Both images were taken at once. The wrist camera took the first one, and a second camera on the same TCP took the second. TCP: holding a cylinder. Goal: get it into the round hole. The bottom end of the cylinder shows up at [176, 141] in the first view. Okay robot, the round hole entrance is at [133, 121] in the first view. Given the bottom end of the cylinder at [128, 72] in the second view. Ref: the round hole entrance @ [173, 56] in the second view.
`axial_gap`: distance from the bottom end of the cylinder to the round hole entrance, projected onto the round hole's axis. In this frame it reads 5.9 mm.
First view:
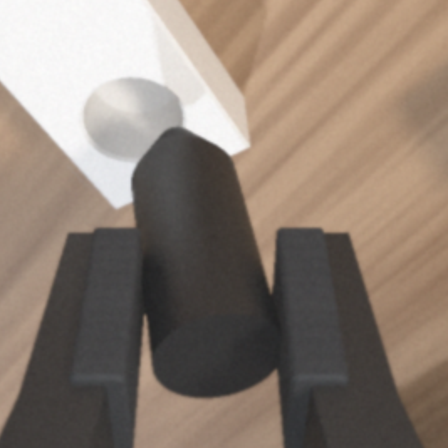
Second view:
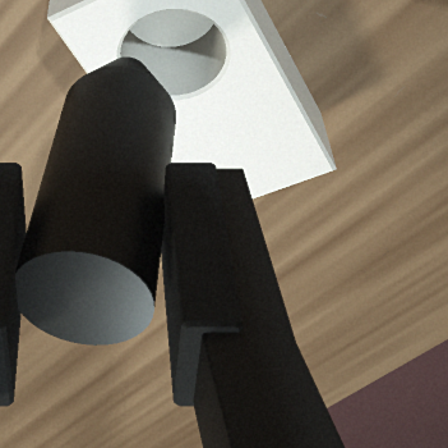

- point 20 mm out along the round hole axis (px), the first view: [128, 189]
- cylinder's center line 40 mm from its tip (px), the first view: [209, 306]
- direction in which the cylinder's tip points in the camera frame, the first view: [-0.15, -0.60, 0.78]
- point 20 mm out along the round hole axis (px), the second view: [178, 129]
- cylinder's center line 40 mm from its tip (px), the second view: [93, 246]
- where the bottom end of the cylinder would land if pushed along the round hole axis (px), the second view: [128, 52]
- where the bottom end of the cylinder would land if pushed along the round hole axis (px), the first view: [176, 122]

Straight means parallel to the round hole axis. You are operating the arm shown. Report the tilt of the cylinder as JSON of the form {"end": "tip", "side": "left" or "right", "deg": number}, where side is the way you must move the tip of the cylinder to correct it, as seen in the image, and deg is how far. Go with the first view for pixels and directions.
{"end": "tip", "side": "right", "deg": 7}

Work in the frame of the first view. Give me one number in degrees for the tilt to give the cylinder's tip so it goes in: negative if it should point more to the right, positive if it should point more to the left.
-7°

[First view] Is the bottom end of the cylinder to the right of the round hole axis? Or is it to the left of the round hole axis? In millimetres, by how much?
right, 8.3 mm

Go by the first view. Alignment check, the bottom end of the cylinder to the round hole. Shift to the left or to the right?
left
